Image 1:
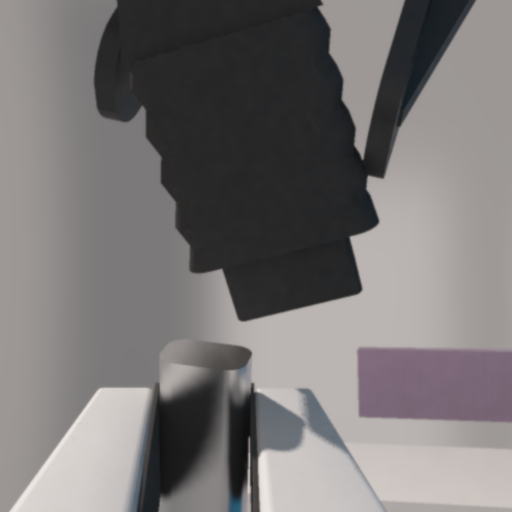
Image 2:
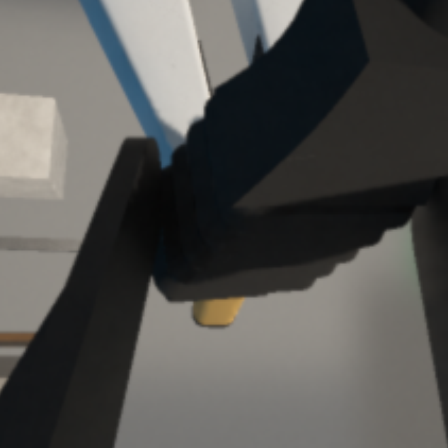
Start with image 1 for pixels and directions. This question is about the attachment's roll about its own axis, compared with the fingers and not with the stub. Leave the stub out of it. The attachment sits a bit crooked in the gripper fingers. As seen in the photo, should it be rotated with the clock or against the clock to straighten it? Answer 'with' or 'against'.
with
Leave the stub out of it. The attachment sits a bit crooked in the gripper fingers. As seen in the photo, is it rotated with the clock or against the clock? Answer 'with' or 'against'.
against
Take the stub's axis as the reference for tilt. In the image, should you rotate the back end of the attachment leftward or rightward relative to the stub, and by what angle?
Rightward, 17°
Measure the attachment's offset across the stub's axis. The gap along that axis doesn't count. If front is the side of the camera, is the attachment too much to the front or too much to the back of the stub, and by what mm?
Too much to the back, 17 mm.
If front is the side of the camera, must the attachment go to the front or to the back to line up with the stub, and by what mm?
To the front, 17 mm.
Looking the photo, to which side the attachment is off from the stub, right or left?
Right
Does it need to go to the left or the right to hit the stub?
left
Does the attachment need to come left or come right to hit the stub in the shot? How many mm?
Left, 12 mm
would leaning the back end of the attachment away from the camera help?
yes
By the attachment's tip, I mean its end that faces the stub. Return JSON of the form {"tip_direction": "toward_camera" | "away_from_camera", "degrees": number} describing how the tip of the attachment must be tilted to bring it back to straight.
{"tip_direction": "toward_camera", "degrees": 3}
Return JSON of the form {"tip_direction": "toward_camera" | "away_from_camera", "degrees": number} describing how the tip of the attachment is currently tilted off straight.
{"tip_direction": "away_from_camera", "degrees": 3}
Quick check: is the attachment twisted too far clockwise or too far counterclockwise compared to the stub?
counterclockwise
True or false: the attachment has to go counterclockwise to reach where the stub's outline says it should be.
False.
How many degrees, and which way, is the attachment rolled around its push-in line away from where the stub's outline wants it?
11° counterclockwise.
